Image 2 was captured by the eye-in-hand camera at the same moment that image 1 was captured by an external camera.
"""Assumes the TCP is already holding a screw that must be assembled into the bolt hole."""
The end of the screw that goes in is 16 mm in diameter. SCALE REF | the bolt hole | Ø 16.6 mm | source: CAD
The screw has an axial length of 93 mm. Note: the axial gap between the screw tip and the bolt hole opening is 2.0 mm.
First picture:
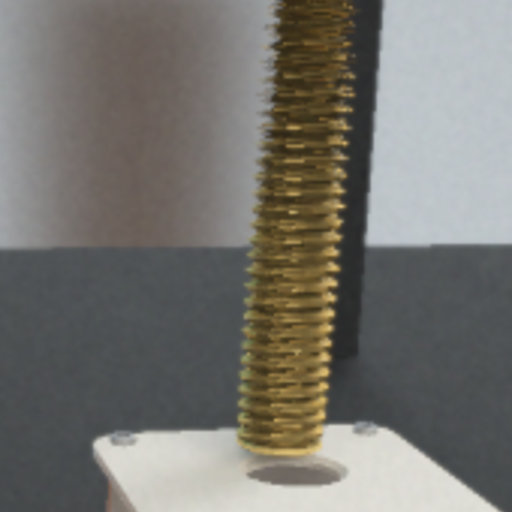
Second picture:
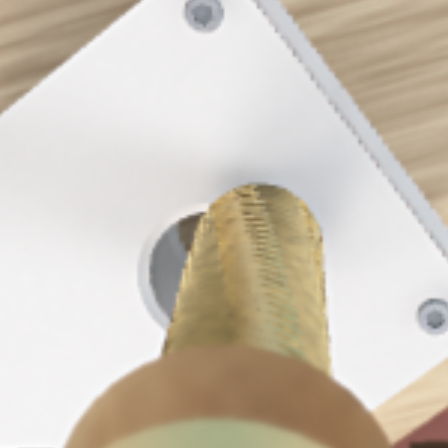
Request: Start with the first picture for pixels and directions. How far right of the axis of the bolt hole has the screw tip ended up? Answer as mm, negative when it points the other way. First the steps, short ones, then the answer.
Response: Tip at (279, 445), bolt hole at (293, 469)
Gap along the axis ≈ 2.0 mm
Pushed straight in, it lands at (278, 455)
Its miss has a component of 15.5 px left
Scale that way ≈ 5.71 px/mm
Offset = 15.5 / 5.71 = 2.7 mm
Answer: -2.7
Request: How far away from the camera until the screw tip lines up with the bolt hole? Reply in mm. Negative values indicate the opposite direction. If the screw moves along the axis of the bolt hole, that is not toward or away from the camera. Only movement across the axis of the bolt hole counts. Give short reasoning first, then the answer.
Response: The first picture: tip at (279, 445), bolt hole at (293, 469)
The second picture: tip at (259, 244), bolt hole at (213, 277)
Let g be the gap along the axis, d the offset away from the first picture's camera, and s the offset to the right in the first picture
s ≈ -2.7 mm
In the first picture it looks 4.1 mm out along the axis: 0.95 g + 0.3 d = 4.1
In the second picture it looks 3.9 mm across the axis (right is positive): 0.78 d + 0.63 s = 3.9
Solving: g = 2.0 mm, d = 7.2 mm
Answer: -7.2
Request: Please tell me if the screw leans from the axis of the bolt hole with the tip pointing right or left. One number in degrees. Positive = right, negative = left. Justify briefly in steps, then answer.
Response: Tip at (279, 445)
50 mm back along its center line: (300, 153)
If it were straight, that would be at (295, 154)
The difference has a component of 5.7 px right
At about 6.06 px/mm, that's 5.7 / 6.06 = 0.9 mm
Its back end leans asin(0.9 / 50) = 1° that way, so its tip points left
Answer: -1
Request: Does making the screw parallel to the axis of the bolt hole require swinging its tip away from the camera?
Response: yes
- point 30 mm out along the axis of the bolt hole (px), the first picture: (303, 296)
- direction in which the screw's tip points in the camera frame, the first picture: [-0.07, 0.94, 0.33]
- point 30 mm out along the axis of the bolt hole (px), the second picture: (186, 351)
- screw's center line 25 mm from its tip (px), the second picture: (253, 301)
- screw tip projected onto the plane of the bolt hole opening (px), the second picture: (260, 240)
